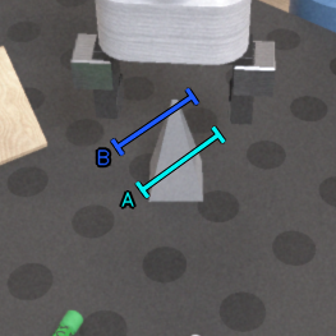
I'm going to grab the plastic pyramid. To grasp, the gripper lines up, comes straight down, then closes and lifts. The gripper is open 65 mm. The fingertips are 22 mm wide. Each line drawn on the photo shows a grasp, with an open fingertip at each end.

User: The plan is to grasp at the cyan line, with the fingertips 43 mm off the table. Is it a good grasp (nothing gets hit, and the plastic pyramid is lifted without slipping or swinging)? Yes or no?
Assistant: No
